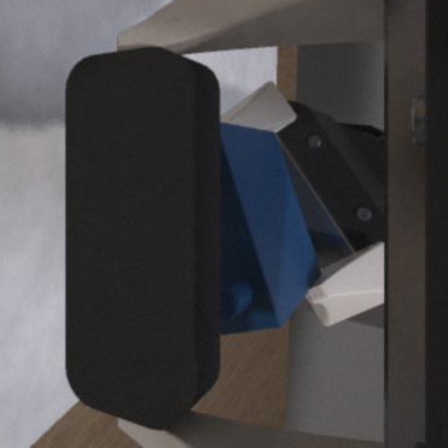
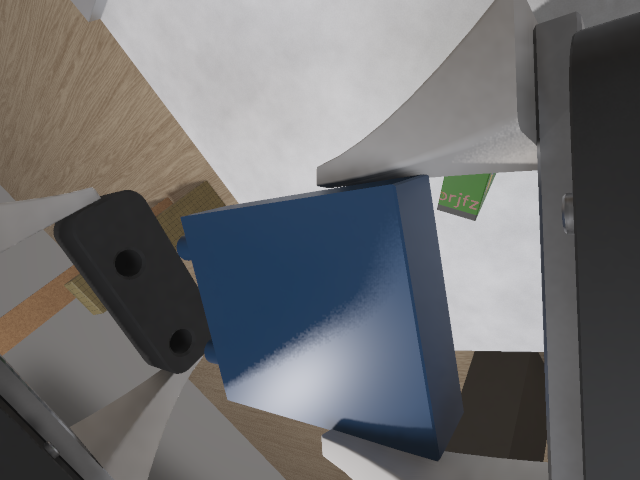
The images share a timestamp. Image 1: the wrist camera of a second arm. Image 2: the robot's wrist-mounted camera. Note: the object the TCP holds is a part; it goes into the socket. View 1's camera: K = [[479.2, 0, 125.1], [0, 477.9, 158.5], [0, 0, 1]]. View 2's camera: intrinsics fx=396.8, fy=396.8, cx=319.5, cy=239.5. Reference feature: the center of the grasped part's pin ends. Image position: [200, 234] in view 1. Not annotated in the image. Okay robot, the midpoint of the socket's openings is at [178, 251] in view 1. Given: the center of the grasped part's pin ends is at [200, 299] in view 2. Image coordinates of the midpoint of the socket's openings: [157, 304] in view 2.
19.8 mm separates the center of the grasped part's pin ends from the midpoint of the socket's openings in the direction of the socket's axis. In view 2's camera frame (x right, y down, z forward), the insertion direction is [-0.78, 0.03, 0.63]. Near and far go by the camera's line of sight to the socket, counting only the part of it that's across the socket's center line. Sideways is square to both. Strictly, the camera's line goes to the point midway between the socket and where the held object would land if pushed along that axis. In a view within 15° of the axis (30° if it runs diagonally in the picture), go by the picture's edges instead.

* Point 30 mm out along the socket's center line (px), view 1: [231, 231]
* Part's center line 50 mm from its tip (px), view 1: [258, 213]
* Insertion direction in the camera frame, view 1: [-0.54, 0.00, -0.84]
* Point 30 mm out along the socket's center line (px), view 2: [211, 311]
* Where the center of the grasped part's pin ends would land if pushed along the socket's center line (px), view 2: [166, 296]
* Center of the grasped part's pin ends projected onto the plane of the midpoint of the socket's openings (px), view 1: [160, 247]

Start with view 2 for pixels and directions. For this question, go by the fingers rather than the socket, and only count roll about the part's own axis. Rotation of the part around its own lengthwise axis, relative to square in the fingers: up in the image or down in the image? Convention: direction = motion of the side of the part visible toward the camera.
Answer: Down

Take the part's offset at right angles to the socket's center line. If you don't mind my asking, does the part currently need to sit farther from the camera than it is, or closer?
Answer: closer

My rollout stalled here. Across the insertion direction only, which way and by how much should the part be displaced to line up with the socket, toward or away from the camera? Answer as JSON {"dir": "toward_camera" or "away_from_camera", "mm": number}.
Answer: {"dir": "toward_camera", "mm": 2.7}

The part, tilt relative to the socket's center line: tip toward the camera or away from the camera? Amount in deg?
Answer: Toward, 1°

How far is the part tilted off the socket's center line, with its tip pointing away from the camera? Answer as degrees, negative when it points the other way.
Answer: -1

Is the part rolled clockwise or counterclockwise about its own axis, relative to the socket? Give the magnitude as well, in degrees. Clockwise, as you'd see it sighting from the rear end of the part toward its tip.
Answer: Clockwise, 18°

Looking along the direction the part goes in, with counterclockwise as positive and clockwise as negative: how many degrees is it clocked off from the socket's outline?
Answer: -18°
